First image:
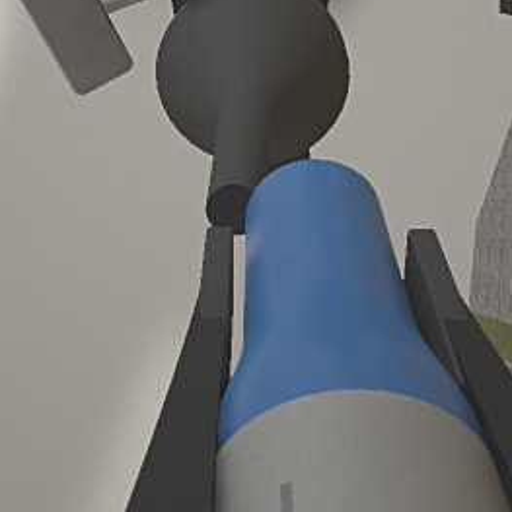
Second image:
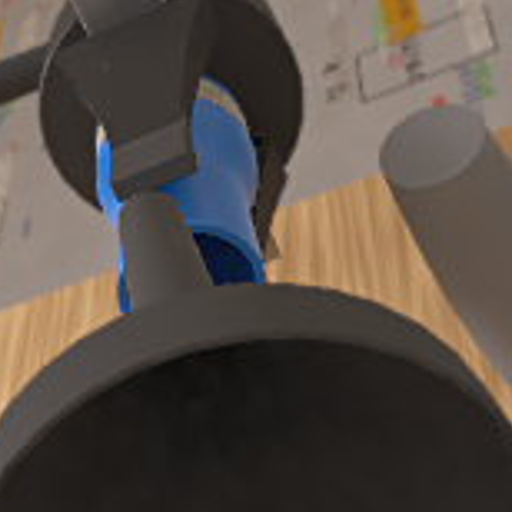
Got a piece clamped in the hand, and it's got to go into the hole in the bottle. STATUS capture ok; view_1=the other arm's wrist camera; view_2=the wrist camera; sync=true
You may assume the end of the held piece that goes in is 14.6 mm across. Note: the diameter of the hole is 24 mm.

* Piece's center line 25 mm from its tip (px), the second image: (168, 286)
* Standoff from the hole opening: 0.7 mm
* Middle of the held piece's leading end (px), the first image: (233, 210)
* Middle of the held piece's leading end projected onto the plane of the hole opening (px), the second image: (149, 219)
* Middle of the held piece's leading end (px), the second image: (149, 221)
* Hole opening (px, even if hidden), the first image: (313, 217)
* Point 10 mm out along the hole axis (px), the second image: (195, 318)
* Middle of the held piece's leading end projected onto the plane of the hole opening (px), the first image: (233, 212)
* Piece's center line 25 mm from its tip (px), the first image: (241, 157)

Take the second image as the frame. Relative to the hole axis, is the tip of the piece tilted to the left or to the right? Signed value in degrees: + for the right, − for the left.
-5

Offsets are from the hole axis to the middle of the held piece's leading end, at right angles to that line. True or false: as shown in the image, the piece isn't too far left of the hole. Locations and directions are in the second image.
False

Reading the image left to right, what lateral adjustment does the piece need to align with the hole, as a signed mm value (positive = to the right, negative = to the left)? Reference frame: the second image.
+6.2 mm

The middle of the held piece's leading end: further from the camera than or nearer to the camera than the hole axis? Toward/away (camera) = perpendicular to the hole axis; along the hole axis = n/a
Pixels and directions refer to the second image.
Nearer

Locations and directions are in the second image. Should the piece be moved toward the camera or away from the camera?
away from the camera
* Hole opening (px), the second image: (192, 291)
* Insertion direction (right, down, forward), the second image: [0.00, -0.32, 0.95]

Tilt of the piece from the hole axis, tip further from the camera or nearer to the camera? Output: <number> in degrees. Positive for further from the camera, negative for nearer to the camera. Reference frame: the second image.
-1

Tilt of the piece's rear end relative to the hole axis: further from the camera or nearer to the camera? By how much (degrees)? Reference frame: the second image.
1° further
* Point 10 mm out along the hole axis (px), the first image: (310, 190)

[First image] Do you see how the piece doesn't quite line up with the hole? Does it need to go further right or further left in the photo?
It needs to go further right.
